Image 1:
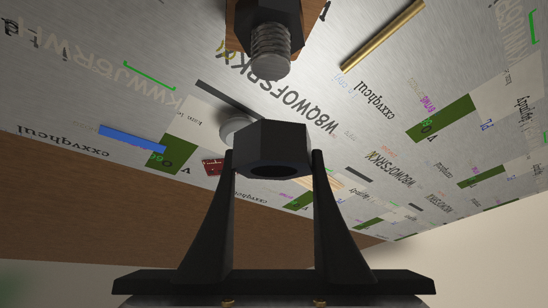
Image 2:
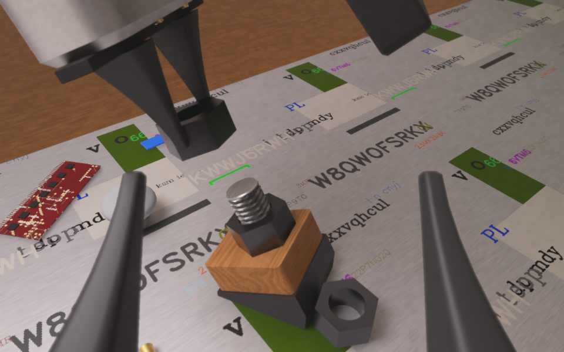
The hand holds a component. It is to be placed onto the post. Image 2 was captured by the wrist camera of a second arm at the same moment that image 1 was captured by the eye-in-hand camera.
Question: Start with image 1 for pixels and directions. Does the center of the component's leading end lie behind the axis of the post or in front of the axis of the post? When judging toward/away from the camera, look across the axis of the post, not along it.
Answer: Behind
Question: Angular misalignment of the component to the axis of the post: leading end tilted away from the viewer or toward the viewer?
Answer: Away
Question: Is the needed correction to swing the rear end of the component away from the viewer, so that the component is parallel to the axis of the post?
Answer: Yes
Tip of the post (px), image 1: (270, 69)
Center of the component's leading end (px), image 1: (274, 136)
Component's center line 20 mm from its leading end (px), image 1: (274, 171)
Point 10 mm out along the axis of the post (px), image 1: (270, 85)
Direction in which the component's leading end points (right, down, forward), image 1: [0.00, -0.94, 0.33]
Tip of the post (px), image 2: (240, 187)
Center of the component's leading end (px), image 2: (203, 142)
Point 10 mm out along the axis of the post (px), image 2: (234, 174)
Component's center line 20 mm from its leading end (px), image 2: (189, 113)
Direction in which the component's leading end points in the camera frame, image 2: [0.32, 0.82, 0.47]
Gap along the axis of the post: 38 mm
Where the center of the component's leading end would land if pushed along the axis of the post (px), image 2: (231, 191)
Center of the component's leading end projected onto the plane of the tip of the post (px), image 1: (274, 77)
